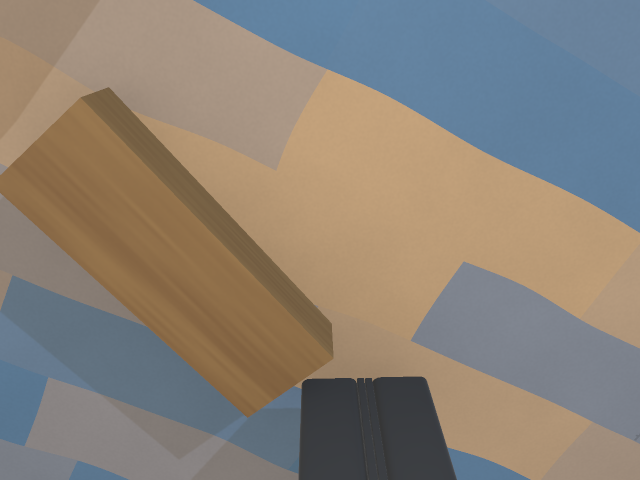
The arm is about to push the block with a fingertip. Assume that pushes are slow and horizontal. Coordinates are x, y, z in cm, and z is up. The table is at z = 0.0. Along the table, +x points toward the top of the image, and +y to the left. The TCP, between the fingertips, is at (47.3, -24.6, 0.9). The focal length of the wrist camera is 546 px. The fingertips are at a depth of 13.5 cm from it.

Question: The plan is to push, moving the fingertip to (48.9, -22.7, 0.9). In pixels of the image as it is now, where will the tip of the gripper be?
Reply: (287, 356)

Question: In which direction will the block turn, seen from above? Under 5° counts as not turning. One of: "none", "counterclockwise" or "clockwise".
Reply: none
